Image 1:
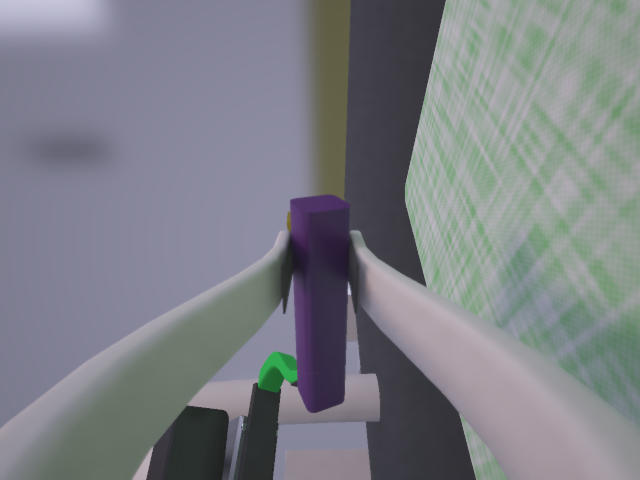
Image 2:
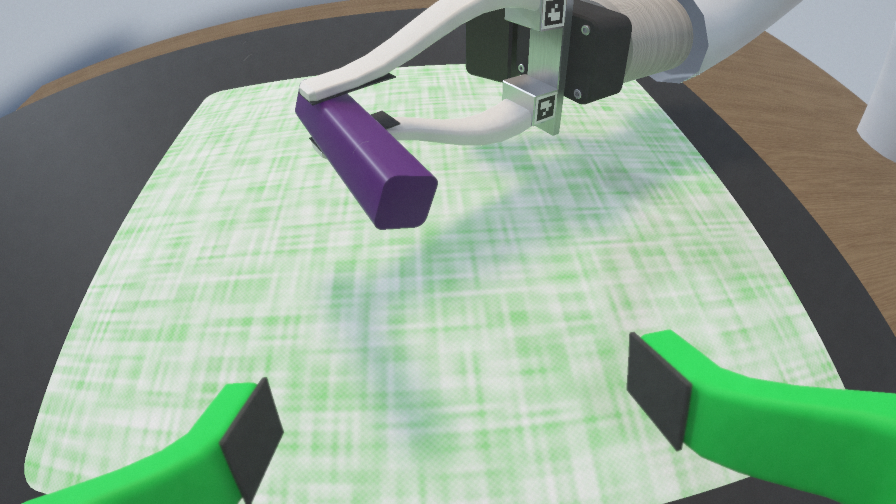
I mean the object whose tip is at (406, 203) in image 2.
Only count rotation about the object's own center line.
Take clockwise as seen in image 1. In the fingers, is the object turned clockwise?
no

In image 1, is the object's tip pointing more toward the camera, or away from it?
away
